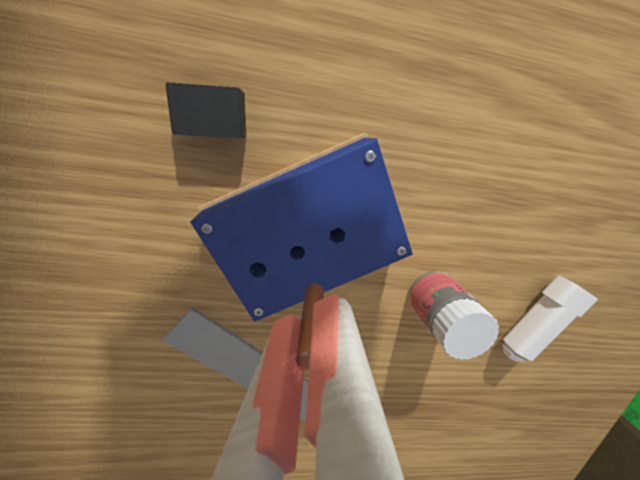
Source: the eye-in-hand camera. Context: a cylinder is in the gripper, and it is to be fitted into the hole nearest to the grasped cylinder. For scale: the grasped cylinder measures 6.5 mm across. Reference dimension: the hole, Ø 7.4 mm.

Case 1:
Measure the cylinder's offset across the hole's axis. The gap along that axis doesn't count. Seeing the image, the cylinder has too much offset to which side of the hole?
The right
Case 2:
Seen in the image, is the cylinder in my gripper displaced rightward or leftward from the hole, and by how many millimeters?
Rightward, 5 mm
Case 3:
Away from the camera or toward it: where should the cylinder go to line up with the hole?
Away from it
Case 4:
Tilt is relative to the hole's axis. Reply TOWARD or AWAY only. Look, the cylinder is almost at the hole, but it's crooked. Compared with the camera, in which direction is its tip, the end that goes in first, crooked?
TOWARD
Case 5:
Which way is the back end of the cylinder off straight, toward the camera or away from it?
Away from the camera, by 3°.
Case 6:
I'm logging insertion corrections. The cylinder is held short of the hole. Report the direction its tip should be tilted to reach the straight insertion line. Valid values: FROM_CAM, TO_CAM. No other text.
FROM_CAM
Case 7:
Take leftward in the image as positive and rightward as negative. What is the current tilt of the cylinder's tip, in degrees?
-8°
